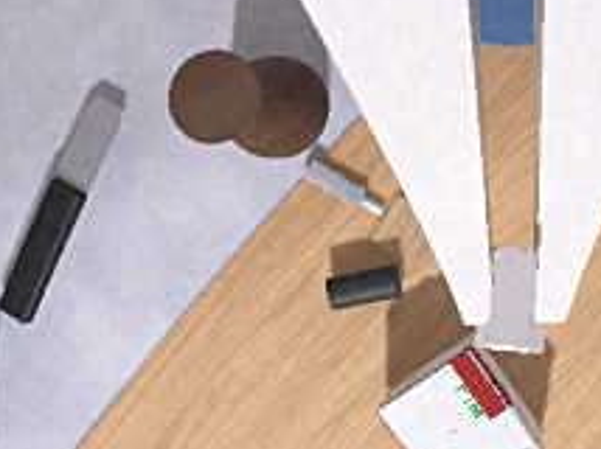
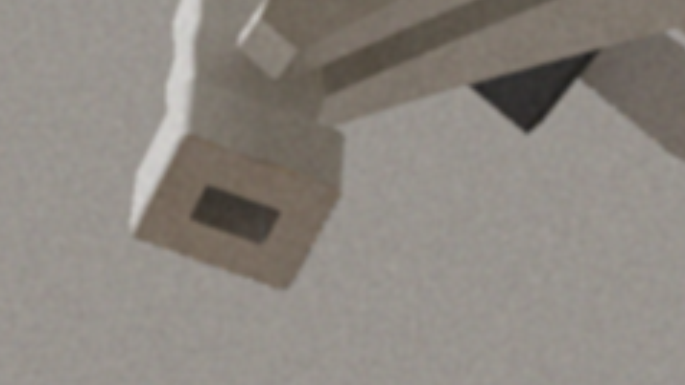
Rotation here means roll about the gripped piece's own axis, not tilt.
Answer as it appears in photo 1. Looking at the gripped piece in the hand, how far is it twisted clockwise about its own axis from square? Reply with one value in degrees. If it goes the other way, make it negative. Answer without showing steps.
+7
